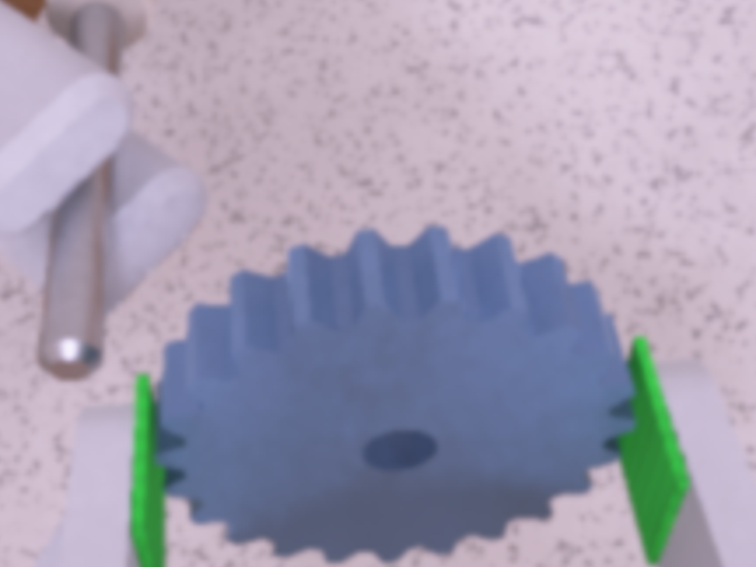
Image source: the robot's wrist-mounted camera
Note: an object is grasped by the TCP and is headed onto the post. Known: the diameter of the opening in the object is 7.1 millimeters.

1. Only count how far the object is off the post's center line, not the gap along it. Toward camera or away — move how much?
4 mm away from the camera.
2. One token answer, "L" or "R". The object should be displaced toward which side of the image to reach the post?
L
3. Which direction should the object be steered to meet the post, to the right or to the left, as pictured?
It should be steered to the left.
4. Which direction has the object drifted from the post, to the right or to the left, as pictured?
It has drifted to the right.
